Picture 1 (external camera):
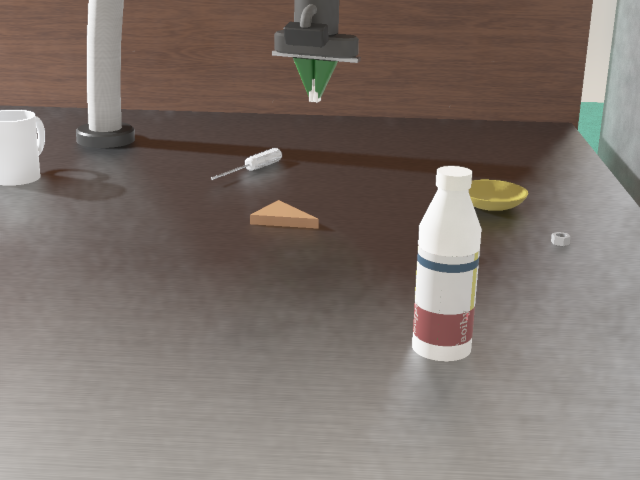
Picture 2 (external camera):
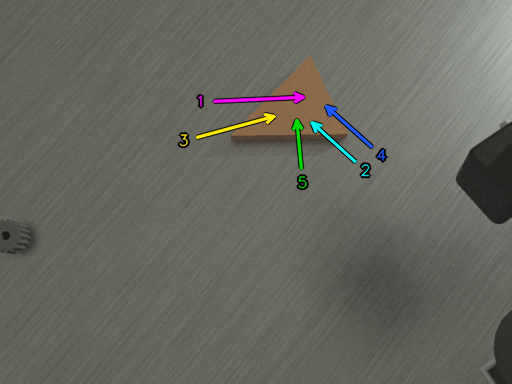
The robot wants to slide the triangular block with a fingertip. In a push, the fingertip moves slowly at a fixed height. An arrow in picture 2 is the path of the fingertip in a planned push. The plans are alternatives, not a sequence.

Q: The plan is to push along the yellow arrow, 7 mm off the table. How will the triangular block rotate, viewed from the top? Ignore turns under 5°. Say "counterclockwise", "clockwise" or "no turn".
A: counterclockwise

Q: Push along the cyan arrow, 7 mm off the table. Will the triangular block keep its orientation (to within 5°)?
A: No.
